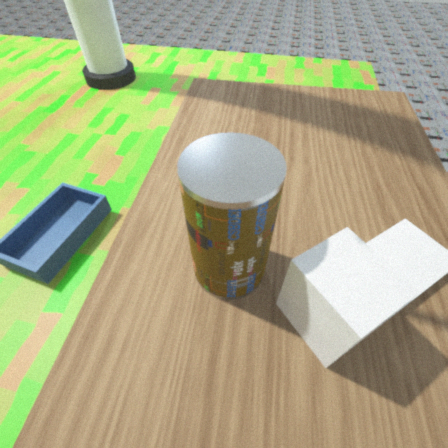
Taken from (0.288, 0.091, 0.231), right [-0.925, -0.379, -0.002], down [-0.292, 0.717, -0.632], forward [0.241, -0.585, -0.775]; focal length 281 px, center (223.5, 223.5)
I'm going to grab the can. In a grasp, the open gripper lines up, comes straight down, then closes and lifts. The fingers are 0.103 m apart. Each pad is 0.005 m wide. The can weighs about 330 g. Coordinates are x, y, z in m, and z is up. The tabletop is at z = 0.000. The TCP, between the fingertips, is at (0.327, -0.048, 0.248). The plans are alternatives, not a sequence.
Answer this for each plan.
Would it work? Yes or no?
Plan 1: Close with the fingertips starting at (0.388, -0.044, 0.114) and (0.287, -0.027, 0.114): Yes
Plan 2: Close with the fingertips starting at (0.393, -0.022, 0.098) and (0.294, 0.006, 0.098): No
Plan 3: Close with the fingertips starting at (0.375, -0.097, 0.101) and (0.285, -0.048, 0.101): No
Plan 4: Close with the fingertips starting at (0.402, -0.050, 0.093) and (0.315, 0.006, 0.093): No
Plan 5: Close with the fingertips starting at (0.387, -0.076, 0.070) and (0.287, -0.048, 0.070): No
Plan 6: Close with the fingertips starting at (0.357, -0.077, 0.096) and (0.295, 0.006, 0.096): Yes
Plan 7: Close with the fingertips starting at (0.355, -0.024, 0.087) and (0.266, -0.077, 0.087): No
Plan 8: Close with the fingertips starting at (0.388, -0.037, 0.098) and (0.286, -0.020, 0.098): Yes
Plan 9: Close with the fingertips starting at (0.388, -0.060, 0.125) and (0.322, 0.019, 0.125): No
